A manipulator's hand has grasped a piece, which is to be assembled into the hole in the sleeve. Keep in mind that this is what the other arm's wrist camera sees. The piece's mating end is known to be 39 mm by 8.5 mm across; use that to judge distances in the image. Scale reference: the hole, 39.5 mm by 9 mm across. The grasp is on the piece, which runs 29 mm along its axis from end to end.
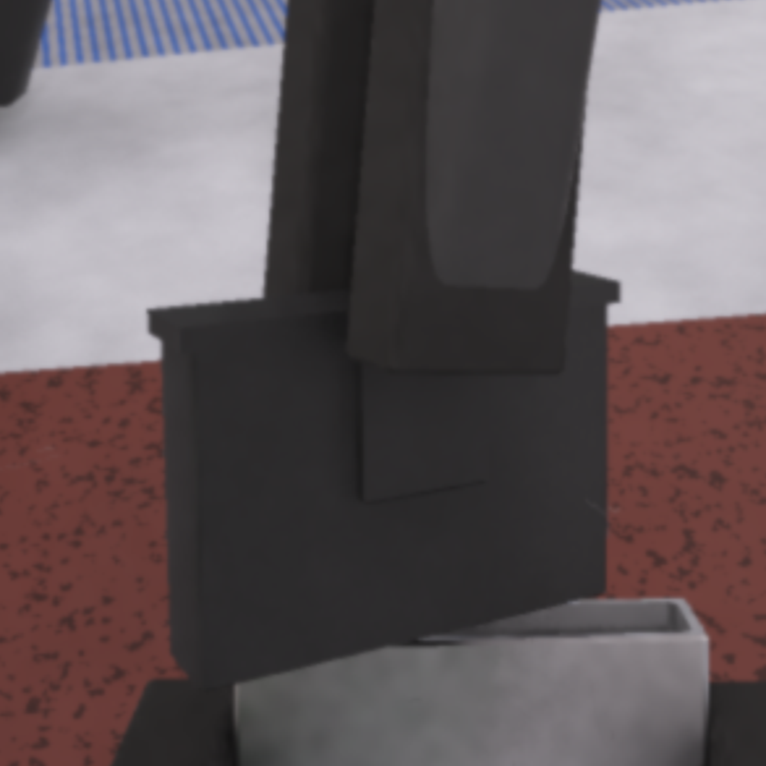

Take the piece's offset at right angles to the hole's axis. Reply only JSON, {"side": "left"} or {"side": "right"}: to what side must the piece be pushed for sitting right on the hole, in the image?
{"side": "right"}
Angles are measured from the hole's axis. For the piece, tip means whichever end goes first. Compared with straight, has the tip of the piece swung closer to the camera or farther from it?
farther
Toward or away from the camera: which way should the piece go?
Away from the camera
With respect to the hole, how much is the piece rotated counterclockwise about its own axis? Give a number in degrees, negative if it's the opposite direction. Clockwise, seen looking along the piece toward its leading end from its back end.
28
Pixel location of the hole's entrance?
[471, 620]
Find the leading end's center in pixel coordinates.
[400, 622]
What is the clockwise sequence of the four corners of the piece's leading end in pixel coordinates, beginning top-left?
[167, 653], [561, 564], [610, 594], [198, 695]
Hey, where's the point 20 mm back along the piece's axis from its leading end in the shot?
[397, 400]
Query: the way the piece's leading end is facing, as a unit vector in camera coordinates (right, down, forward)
[0.00, 0.99, 0.11]
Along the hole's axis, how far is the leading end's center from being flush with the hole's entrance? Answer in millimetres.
1.4 mm
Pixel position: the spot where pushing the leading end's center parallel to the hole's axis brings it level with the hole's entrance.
[400, 638]
